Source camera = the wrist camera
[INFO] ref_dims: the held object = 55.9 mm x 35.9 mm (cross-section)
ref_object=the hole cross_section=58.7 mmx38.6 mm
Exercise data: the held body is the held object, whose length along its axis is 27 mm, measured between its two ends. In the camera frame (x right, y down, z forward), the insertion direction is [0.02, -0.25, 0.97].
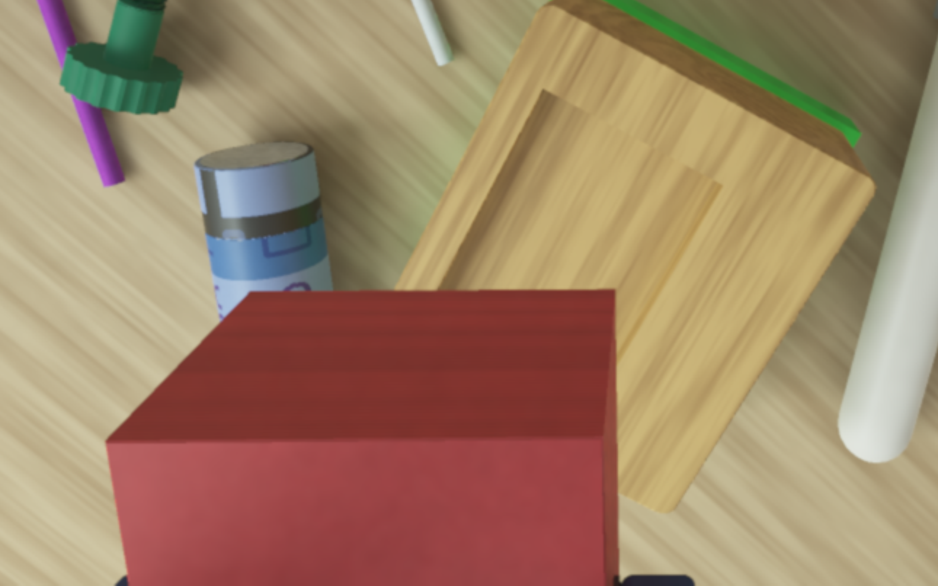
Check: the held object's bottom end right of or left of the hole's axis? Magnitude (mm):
2.3 mm left
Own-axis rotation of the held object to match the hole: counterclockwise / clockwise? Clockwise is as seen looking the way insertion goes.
clockwise
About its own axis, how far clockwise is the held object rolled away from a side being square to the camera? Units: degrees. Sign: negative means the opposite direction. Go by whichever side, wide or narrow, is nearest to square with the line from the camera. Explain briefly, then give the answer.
Across its leading end, its midline runs from [279, 535] to [618, 532]
Square to the camera, that would run from [282, 490] to [611, 575]
So it's rolled about 18° counterclockwise
=> -18
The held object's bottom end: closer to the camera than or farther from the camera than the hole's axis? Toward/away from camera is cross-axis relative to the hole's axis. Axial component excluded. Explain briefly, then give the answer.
Leading end at [449, 533], hole at [562, 265]
Gap along the axis ≈ 89.4 mm
Pushed straight in, it lands at [557, 245]
Its miss has a component of 17.3 px closer to the camera
Scale that way ≈ 4.83 px/mm
Offset = 17.3 / 4.83 = 3.6 mm
=> closer
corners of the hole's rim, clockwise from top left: [542, 88], [723, 185], [581, 427], [409, 341]
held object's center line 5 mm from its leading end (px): [440, 565]
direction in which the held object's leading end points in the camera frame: [-0.02, -0.26, 0.96]
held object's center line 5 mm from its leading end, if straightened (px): [438, 564]
